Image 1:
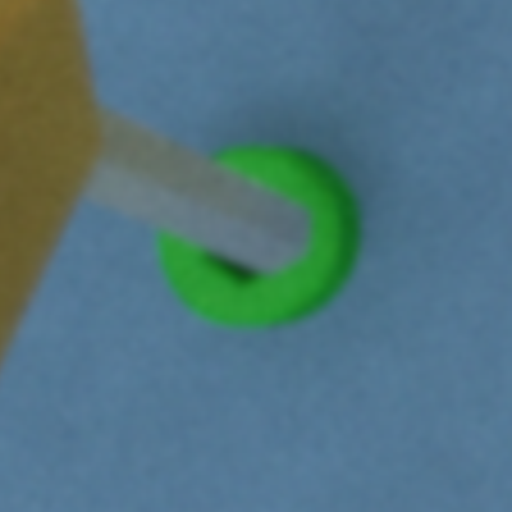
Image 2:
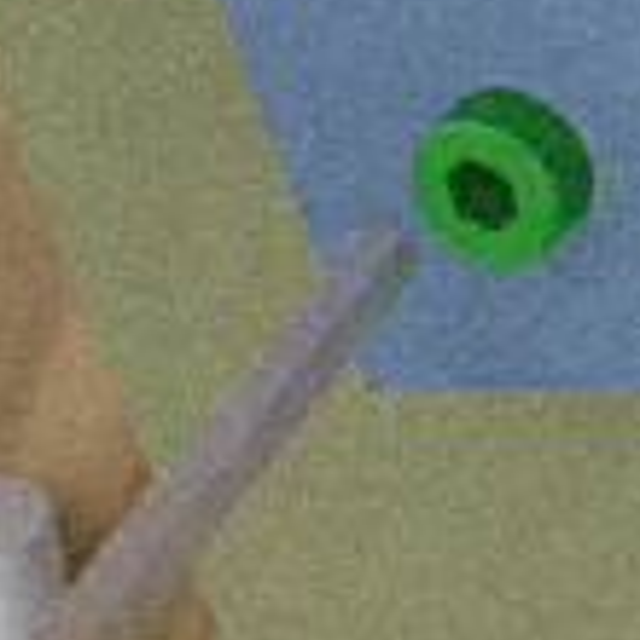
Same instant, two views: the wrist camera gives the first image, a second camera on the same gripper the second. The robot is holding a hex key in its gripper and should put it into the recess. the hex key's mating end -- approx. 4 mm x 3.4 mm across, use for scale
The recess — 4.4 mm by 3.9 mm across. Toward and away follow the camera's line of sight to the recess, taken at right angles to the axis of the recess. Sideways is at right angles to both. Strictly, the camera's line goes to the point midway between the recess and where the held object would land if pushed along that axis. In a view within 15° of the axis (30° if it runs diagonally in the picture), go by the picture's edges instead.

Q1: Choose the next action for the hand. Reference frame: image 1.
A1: Swing the hex key's back end 8.3 deg down in the image, pivoting on its tip. Turn it 3.0 deg clockwise, as seen from its back end. Shift the hex key 2.8 mm away from the camera. Then push it straight in.

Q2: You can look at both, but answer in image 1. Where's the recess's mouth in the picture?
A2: (245, 235)

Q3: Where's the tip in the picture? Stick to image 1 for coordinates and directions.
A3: (275, 234)

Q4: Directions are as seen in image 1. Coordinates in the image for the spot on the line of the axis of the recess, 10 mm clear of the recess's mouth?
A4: (172, 236)

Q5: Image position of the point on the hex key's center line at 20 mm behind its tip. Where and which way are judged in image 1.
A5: (127, 166)

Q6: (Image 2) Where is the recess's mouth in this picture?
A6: (479, 199)

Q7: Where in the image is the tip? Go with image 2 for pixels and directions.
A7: (390, 245)

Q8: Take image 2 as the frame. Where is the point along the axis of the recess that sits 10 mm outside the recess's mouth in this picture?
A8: (375, 298)

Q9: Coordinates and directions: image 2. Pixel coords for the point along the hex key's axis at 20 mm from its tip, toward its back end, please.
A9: (177, 517)

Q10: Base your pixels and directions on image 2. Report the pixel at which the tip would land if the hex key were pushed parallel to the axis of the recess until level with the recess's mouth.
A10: (434, 204)

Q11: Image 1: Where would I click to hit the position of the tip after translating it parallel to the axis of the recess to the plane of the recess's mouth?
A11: (304, 234)
